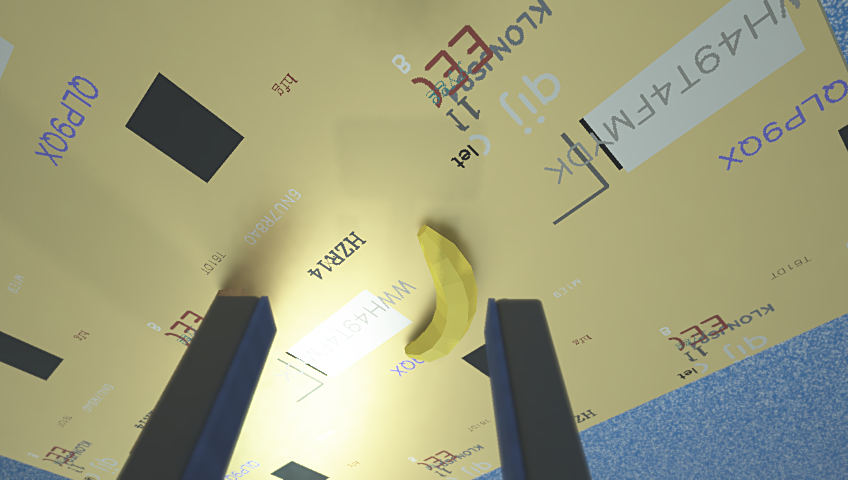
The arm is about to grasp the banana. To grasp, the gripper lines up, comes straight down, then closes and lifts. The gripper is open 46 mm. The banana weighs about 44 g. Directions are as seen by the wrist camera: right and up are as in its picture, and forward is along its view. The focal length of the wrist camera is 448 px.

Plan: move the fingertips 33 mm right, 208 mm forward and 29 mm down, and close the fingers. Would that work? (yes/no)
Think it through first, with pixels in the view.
Open fingertips: [424, 305] and [492, 306]
Their height above the table: 9 mm
Way in: clear.
The fingers overlap it by 15 mm from their tips.
Width at the pads: 27 mm
Once gripped, the pads press on it about 5° from head-on.
Weight: about 44 g
Center of mass: [446, 307], 7 mm horizontally from the middle of where it's gripped
The pads can hold that.
Answer: yes

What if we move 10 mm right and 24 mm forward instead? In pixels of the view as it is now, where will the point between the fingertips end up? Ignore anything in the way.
[423, 299]

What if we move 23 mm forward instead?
[387, 299]
